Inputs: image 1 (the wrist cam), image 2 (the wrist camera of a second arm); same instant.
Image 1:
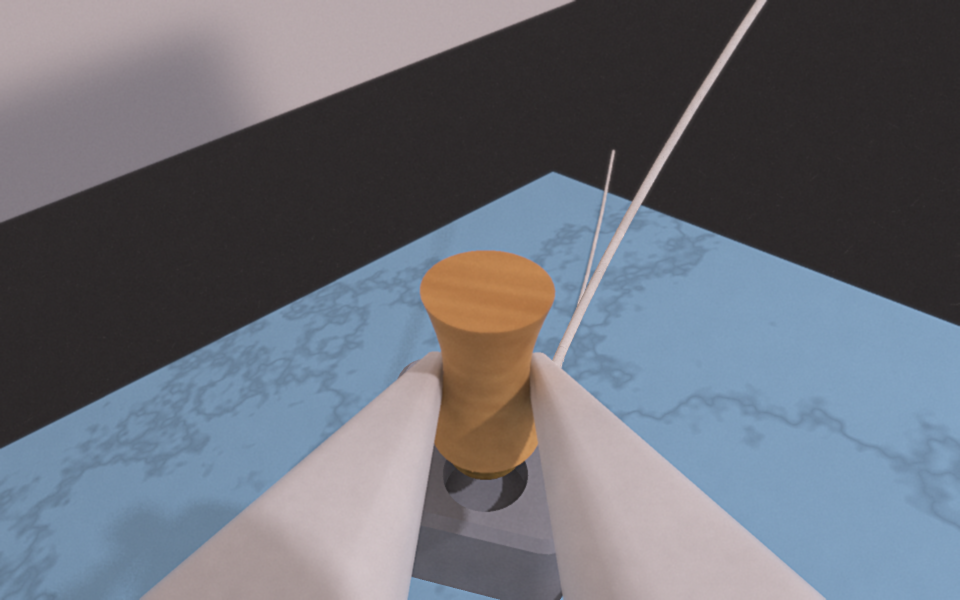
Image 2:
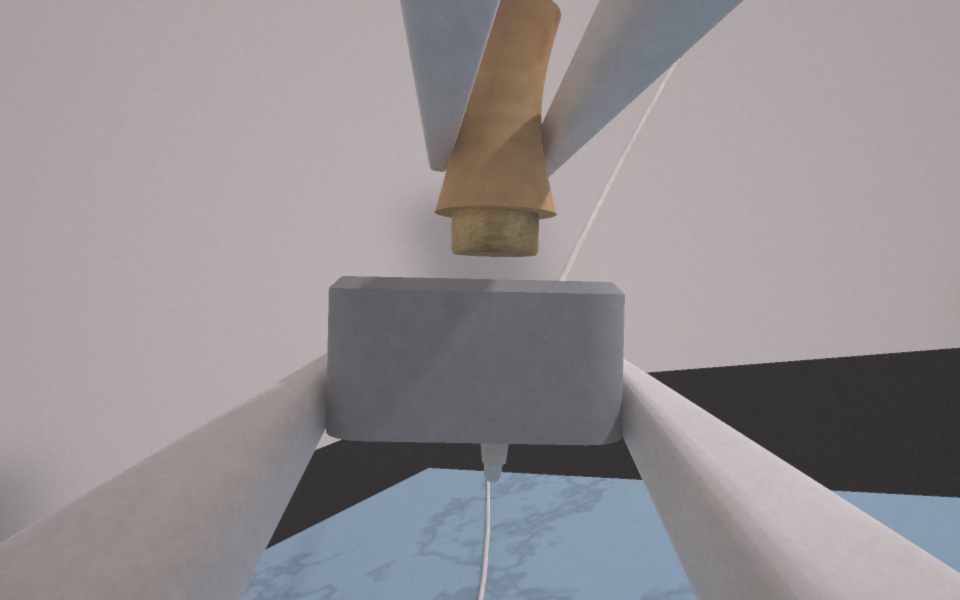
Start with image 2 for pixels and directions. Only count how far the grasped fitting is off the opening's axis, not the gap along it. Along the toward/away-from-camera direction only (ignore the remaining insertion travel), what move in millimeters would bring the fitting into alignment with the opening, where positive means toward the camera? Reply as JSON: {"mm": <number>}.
{"mm": 2.2}
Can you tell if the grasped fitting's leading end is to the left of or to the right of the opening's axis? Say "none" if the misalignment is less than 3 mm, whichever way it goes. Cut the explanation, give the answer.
none
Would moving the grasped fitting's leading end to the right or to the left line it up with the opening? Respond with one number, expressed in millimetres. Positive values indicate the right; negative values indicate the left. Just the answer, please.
0.6
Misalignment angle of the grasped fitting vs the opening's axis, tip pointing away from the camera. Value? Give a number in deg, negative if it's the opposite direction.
0
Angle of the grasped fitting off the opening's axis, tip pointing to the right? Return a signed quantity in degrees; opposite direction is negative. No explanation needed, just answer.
0
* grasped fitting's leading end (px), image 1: (485, 448)
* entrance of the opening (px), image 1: (485, 472)
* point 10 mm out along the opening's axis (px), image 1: (485, 439)
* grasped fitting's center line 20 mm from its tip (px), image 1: (486, 374)
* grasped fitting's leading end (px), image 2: (494, 254)
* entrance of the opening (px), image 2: (498, 280)
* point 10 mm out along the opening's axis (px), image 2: (499, 216)
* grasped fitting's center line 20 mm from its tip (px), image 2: (497, 129)
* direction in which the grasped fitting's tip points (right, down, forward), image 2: [-0.02, 1.00, 0.00]
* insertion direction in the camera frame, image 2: [-0.02, 1.00, 0.00]
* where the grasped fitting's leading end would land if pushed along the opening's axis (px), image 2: (494, 280)
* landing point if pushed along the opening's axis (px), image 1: (485, 462)
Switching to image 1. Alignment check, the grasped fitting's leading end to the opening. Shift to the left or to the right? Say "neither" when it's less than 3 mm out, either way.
neither
